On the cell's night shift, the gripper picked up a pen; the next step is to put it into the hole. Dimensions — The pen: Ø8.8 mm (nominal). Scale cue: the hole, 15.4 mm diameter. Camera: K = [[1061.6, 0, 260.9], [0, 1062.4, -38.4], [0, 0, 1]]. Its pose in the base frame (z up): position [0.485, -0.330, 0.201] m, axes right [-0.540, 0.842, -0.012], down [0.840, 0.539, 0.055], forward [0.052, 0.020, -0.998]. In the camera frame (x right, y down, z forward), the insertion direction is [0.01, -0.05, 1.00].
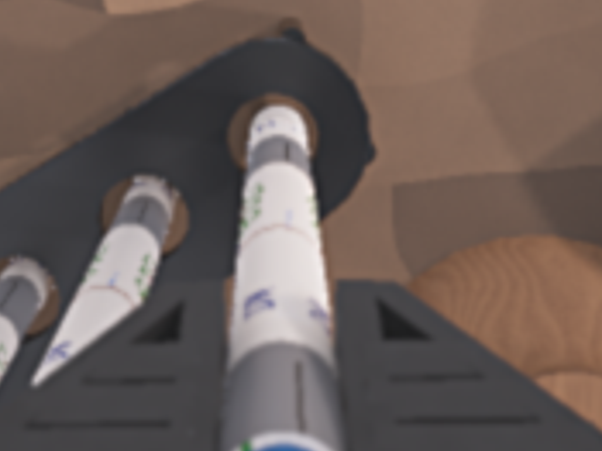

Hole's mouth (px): (272, 139)
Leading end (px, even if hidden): (277, 131)
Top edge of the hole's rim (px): (272, 94)
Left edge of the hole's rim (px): (227, 139)
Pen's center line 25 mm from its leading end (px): (278, 169)
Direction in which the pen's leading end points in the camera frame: [0.01, -0.06, 1.00]
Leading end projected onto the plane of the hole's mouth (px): (277, 124)
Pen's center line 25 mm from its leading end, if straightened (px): (278, 169)
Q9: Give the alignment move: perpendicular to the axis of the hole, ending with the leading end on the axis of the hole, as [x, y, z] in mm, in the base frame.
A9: [2.6, 0.7, 0.0]
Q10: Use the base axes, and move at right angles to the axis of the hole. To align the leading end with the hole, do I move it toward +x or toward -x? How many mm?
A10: +x, 2.6 mm
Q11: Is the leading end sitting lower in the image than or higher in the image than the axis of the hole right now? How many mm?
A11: Higher, 2.6 mm
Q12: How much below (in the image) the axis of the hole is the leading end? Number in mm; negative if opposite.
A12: -2.6
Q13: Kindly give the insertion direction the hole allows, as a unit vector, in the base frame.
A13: [0.00, 0.00, -1.00]
